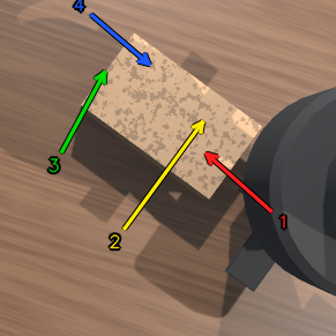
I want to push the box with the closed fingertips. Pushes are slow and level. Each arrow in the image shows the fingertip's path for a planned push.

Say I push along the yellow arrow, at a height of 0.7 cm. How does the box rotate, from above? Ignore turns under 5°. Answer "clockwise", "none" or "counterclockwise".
counterclockwise
